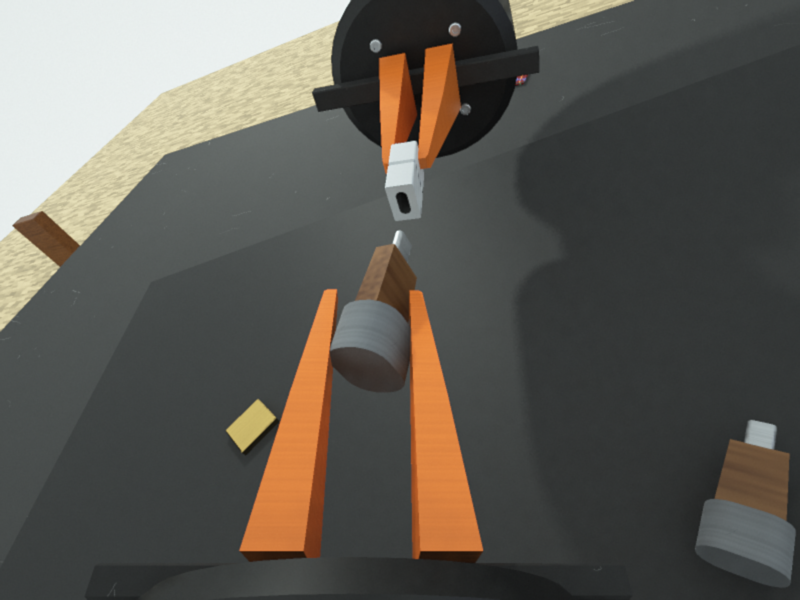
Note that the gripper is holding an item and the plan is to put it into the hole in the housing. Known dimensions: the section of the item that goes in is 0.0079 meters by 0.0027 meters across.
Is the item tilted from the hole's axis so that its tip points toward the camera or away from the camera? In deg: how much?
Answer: 2.3 degrees toward
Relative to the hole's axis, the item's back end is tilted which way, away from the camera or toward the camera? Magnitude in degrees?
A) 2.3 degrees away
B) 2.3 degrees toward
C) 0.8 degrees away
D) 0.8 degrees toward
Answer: A
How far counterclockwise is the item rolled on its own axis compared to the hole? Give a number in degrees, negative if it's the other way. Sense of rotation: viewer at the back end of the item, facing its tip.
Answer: +13.3
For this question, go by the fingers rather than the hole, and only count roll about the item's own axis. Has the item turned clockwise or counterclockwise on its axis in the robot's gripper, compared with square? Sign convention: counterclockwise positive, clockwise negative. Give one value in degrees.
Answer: +28.3
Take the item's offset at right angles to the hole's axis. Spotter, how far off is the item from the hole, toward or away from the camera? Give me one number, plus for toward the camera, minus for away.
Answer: -4.0 mm
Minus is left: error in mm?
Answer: 1.3 mm
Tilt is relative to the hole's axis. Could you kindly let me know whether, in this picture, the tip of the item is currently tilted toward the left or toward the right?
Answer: The tip is tilted toward the right.
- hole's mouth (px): (403, 203)
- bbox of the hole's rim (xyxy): [395, 191, 411, 213]
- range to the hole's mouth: 16.2 cm
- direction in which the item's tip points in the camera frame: [0.21, -0.79, 0.58]
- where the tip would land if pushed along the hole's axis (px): (406, 213)
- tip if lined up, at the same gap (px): (400, 229)
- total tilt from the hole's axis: 7.8 degrees
